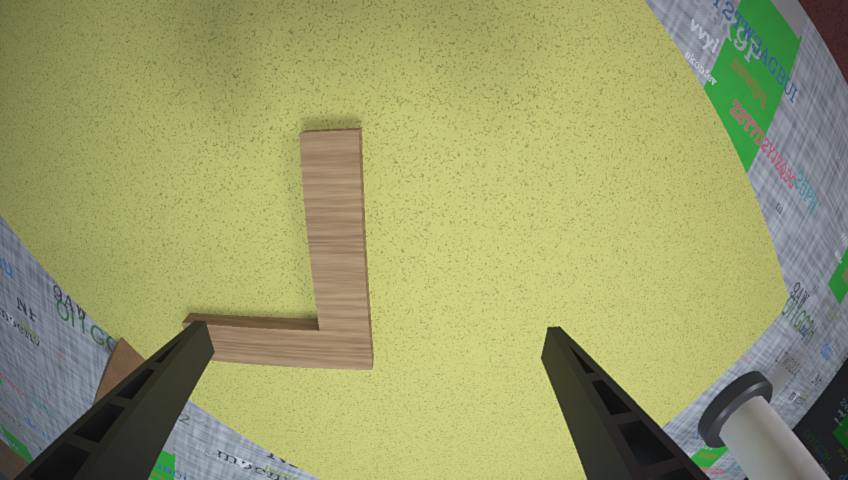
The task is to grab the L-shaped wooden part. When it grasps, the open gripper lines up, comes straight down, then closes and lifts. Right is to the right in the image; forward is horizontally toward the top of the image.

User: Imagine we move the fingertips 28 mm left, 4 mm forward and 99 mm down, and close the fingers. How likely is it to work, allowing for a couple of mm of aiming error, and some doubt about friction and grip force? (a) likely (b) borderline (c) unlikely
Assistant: a

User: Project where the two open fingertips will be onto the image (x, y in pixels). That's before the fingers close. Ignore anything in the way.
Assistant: [246, 215] and [428, 215]

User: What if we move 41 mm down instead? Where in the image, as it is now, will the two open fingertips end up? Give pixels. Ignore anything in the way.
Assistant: [256, 273] and [510, 275]

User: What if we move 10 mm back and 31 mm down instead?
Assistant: [252, 311] and [514, 314]
